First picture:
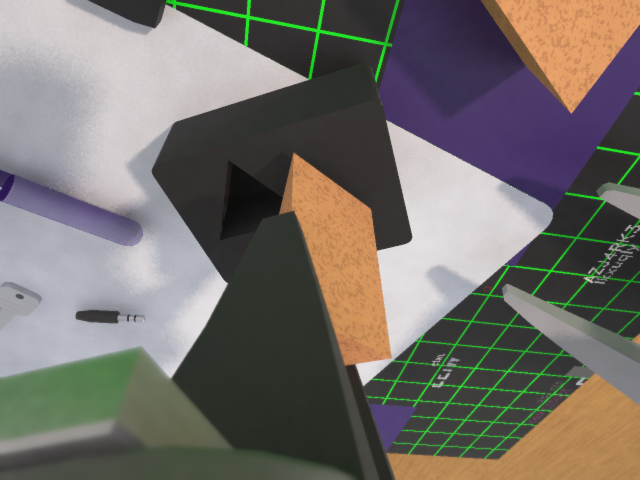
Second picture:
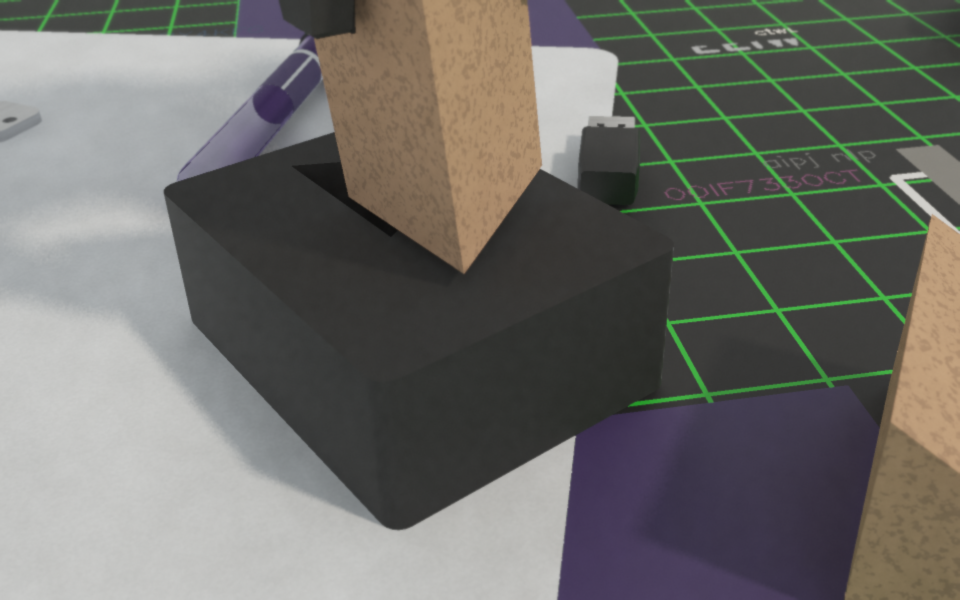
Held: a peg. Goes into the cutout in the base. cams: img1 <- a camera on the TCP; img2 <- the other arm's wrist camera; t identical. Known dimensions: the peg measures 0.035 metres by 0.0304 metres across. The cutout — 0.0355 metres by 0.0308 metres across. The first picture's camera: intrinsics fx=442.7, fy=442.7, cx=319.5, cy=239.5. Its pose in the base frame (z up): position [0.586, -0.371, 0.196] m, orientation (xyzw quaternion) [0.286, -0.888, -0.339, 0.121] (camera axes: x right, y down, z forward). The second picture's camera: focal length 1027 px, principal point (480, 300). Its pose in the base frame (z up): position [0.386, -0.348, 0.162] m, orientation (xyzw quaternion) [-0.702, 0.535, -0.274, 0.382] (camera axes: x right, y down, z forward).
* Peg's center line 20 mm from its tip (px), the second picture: (434, 101)
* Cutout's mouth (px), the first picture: (253, 207)
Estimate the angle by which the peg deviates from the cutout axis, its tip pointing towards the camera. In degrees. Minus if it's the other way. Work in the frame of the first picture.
+6
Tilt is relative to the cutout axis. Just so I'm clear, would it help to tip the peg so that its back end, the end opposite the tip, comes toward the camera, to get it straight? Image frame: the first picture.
Yes
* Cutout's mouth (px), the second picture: (385, 182)
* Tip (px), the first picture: (313, 199)
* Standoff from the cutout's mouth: 3.8 mm
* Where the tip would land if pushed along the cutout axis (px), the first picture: (313, 192)
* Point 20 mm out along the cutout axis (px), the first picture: (247, 246)
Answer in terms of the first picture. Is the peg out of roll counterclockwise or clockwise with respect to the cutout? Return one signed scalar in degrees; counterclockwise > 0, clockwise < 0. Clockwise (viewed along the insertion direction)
0
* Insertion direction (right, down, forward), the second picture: [0.02, 0.83, 0.56]
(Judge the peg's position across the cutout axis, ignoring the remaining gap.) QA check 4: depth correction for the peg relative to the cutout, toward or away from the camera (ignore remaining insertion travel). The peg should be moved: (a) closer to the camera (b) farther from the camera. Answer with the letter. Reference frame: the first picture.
b
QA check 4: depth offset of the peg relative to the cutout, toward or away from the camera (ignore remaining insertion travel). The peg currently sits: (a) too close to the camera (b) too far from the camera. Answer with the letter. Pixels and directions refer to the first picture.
a
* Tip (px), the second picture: (451, 208)
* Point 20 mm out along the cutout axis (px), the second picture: (376, 81)
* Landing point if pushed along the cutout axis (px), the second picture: (452, 228)
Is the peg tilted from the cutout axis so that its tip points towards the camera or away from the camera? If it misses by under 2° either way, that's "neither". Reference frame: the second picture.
neither
